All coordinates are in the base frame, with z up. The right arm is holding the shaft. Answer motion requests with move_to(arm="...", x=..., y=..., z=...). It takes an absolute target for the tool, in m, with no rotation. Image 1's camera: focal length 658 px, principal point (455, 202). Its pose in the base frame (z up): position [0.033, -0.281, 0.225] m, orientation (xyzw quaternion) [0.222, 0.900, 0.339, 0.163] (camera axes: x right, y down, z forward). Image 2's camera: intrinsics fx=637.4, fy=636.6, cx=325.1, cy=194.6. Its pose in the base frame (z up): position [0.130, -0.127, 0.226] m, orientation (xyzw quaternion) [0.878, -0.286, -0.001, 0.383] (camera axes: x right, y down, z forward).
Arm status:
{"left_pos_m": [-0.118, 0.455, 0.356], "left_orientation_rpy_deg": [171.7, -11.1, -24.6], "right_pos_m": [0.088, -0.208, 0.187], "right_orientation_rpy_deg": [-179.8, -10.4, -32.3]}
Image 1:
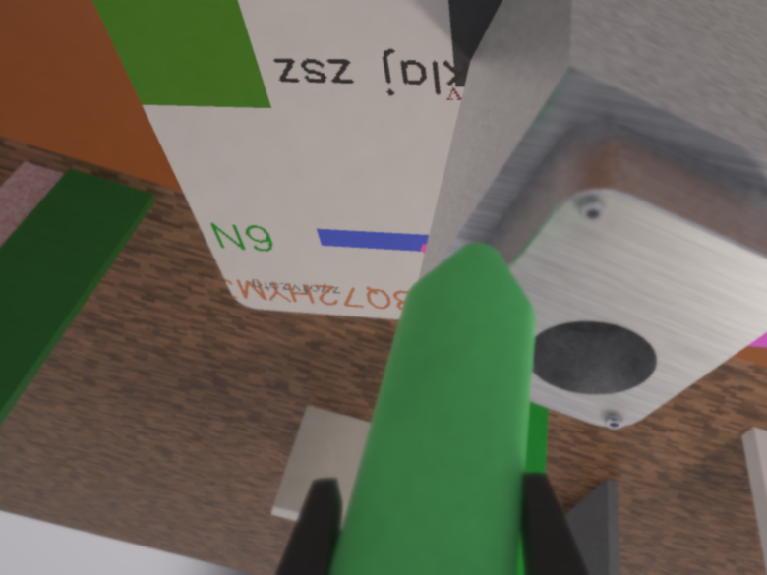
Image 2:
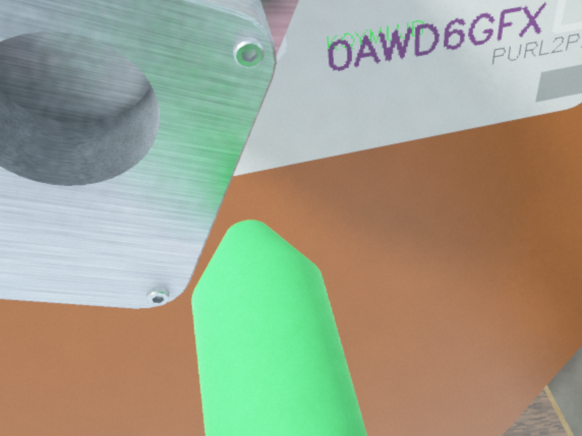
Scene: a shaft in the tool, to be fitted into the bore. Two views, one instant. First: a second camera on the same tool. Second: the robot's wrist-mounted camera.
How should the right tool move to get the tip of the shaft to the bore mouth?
move_to(arm="right", x=0.082, y=-0.169, z=0.186)
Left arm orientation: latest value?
[171.7, -11.1, -24.6]
